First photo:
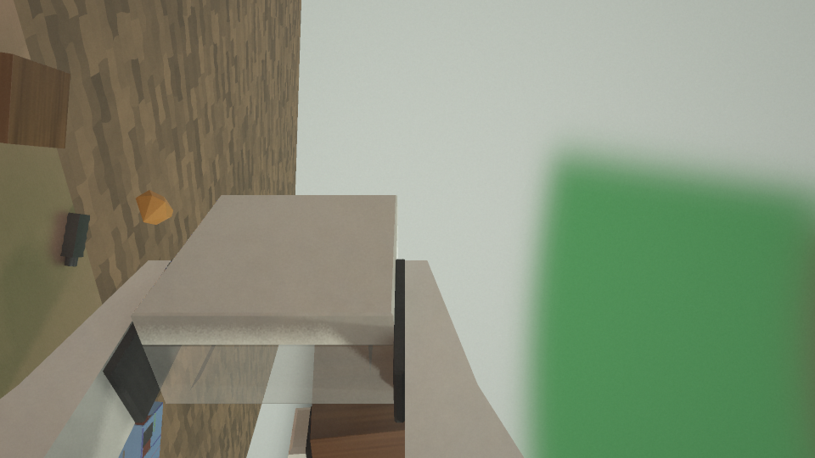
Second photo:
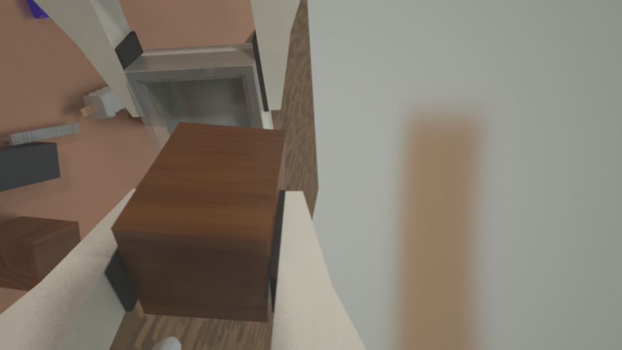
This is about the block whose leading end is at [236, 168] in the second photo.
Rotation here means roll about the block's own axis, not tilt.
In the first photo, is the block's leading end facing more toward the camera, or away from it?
Toward
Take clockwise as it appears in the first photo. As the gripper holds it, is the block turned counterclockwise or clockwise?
Counterclockwise
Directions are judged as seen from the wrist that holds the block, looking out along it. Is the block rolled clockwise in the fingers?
Yes
